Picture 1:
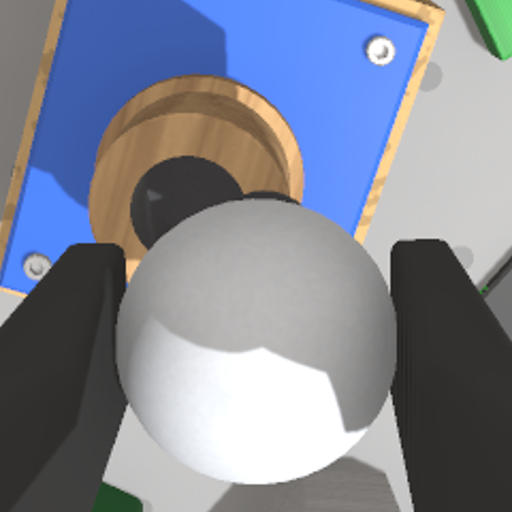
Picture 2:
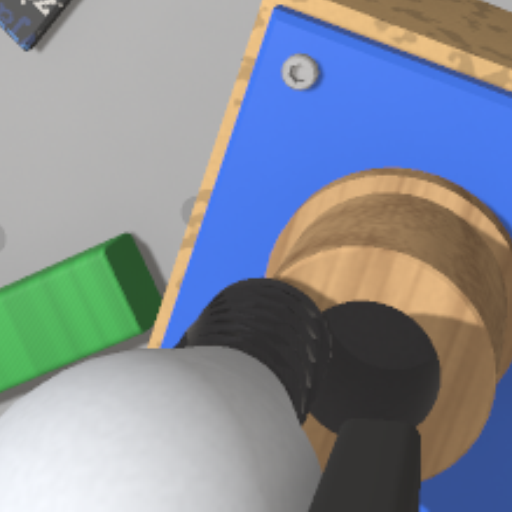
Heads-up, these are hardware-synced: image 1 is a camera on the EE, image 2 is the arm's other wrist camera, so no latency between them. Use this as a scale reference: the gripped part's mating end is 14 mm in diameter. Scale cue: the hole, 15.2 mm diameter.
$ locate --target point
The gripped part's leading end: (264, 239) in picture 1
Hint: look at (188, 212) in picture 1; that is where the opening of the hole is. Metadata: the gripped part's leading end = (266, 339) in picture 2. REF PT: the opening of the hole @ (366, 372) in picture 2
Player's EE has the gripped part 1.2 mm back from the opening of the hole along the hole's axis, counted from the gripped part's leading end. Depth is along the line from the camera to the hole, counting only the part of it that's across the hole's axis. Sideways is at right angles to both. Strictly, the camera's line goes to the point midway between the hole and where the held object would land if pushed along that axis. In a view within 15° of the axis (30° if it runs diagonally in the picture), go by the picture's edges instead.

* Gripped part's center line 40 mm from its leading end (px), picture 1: (254, 381)
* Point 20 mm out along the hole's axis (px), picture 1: (169, 267)
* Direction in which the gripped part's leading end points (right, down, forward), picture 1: [-0.02, -0.29, 0.96]
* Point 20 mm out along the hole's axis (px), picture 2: (316, 500)
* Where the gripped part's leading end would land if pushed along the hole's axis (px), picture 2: (269, 333)
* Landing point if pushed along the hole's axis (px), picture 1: (265, 236)

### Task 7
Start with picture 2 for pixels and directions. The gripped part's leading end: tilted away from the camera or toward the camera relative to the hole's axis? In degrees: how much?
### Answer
Toward, 1°

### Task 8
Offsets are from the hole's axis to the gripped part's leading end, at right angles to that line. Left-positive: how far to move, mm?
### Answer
-10 mm

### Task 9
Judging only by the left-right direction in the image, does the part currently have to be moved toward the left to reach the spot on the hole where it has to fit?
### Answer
No

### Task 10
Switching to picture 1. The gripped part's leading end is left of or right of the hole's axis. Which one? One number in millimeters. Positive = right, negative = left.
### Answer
+10

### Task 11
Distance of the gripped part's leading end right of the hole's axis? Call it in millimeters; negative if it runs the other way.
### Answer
+10
